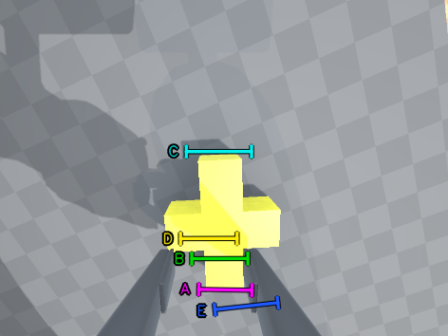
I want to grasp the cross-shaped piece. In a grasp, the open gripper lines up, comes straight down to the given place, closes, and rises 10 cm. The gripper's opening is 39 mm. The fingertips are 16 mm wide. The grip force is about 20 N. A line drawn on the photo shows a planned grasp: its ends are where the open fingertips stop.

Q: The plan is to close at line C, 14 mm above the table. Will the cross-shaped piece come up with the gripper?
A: Yes.
